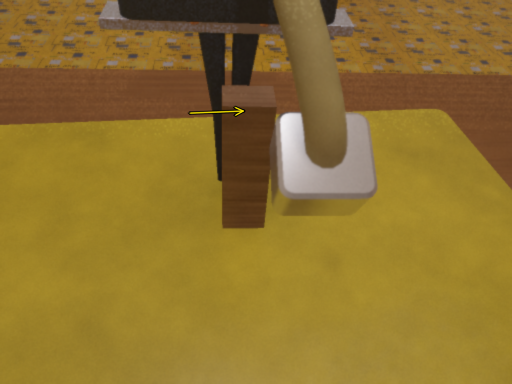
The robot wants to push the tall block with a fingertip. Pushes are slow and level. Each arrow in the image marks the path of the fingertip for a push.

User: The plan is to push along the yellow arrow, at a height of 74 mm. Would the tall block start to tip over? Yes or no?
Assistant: Yes
